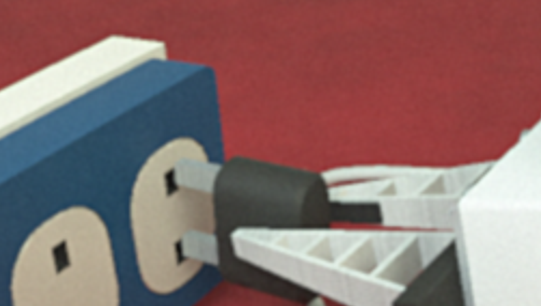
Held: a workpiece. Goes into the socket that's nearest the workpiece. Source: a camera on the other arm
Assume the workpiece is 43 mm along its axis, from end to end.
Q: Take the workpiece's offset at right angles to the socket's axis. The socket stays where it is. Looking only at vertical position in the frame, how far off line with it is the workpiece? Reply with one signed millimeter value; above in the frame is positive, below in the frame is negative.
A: +3.2 mm
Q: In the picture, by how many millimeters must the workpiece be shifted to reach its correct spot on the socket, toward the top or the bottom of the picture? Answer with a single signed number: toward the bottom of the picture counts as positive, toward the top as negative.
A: +3.2 mm
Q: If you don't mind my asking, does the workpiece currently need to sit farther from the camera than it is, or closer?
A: farther
